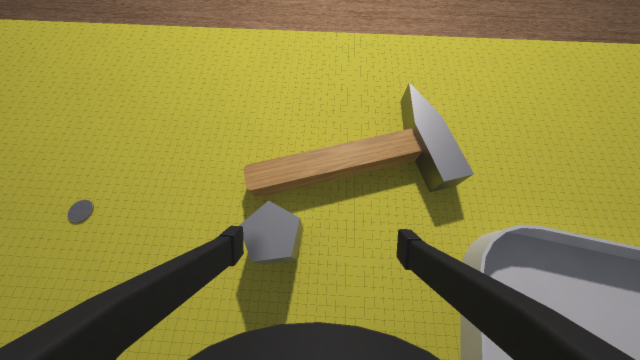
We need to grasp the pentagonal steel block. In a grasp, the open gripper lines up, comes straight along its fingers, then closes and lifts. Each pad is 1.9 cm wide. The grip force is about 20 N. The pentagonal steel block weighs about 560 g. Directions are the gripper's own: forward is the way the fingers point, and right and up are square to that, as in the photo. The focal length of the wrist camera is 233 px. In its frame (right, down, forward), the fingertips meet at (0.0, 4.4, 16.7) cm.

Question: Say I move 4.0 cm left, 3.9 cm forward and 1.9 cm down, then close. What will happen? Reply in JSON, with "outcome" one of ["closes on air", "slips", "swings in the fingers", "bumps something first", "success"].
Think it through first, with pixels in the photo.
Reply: Open fingertips: (214, 242) and (336, 245)
Their height above the table: 1.8 cm
Way in: clear.
The fingers overlap it by 3.0 cm from their tips.
Width at the pads: 4.6 cm
Once gripped, the pads press on it about 20° from head-on.
Weight: about 560 g
Center of mass: (274, 235)
The pads can hold that.
Answer: {"outcome": "success"}

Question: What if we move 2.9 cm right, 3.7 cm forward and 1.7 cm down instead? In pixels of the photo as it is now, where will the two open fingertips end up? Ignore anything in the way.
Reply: (290, 242) and (414, 245)

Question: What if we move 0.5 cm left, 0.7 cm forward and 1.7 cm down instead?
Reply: (240, 257) and (385, 260)

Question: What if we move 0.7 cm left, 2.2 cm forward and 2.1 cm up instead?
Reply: (244, 204) and (381, 206)

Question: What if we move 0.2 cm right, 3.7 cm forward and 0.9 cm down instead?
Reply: (260, 234) and (385, 236)
